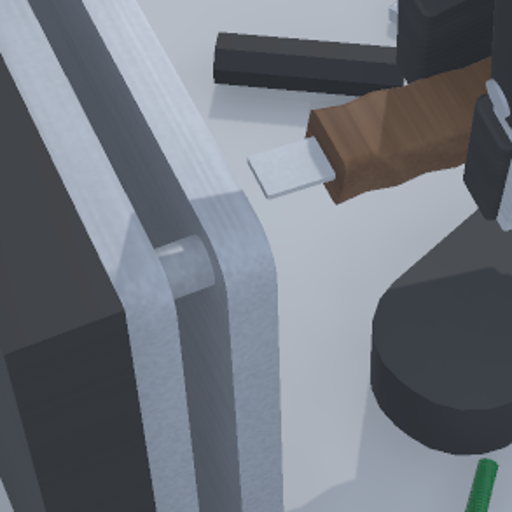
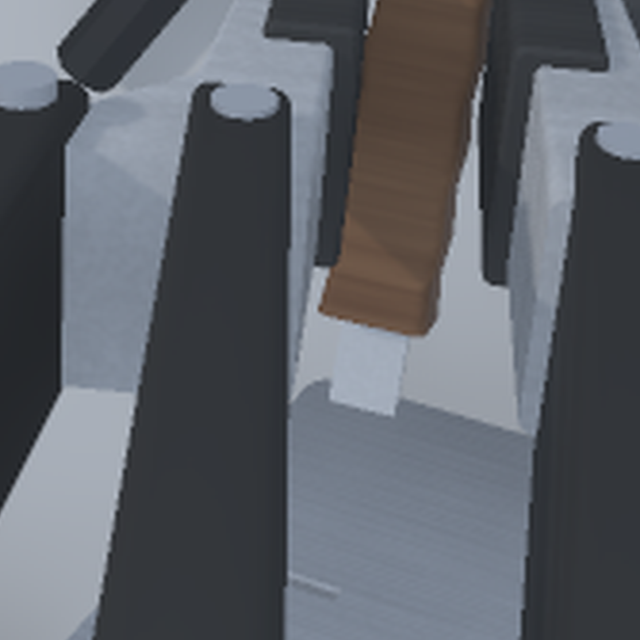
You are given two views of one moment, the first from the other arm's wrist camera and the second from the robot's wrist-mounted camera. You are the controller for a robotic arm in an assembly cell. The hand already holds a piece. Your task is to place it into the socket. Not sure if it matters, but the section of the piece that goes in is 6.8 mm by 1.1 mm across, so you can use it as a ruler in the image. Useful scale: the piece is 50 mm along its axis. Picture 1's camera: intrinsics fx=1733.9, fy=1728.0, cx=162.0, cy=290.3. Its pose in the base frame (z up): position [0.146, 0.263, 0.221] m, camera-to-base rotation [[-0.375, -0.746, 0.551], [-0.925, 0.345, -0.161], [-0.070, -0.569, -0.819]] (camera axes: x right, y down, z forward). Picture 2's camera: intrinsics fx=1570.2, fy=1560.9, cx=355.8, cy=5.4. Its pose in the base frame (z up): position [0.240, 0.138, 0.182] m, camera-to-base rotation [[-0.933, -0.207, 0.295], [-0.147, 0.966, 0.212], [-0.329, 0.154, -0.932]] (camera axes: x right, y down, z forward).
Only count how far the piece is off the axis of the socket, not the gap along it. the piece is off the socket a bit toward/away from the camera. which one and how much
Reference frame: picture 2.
away, 3.8 mm

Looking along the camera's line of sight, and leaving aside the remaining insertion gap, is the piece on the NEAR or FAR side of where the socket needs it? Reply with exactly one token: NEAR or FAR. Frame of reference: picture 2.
FAR

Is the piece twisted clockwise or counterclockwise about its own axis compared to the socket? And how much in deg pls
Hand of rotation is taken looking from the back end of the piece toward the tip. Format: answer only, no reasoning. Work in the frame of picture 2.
counterclockwise, 5°

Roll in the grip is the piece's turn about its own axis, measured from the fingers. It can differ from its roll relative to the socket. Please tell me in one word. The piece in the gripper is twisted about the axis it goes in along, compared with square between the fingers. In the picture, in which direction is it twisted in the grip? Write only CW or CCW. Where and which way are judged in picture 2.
CW

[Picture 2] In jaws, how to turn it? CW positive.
-12°

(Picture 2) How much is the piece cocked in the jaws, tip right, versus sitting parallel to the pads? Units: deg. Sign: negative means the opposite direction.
-4

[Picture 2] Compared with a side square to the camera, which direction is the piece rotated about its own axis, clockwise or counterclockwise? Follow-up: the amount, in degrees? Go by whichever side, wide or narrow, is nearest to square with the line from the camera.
clockwise, 10°

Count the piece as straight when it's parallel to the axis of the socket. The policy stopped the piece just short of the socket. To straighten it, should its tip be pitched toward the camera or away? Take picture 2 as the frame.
Its tip should be pitched away from the camera.

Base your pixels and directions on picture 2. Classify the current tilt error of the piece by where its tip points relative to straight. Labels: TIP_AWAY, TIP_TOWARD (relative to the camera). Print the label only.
TIP_TOWARD

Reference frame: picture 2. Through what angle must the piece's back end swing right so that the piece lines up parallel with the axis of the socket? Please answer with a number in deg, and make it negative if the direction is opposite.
-1

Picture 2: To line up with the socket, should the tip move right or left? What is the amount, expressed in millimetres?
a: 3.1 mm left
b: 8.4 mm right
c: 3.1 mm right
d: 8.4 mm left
a

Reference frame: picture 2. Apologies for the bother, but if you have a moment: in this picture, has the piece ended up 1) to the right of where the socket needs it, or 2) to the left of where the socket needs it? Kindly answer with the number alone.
1
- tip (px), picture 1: x=257, y=178
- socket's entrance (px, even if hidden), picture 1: x=121, y=193
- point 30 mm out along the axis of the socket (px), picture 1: x=333, y=116
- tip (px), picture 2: x=362, y=406
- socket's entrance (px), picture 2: x=302, y=583
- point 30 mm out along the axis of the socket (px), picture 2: x=346, y=306
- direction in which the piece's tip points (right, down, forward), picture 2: [-0.17, 0.98, 0.12]
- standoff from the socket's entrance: 18.1 mm
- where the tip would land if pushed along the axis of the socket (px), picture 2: x=335, y=567
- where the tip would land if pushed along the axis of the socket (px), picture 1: x=129, y=225

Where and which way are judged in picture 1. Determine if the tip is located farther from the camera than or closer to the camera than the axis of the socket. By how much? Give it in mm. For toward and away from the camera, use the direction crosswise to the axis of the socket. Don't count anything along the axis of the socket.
farther, 2.4 mm

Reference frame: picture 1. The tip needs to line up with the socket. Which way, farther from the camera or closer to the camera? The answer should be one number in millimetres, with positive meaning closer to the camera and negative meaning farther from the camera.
2.4
